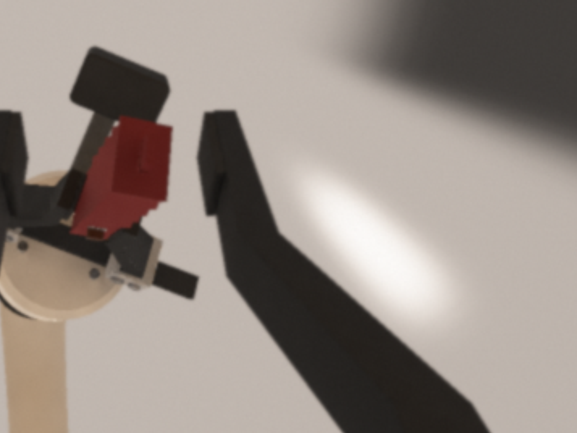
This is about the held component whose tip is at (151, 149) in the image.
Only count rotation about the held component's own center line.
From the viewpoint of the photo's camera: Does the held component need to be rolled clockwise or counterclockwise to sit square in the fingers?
Clockwise
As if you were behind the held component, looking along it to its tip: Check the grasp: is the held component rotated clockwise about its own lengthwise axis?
Yes
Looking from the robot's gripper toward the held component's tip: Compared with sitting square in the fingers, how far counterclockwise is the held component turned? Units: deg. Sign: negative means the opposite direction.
-11
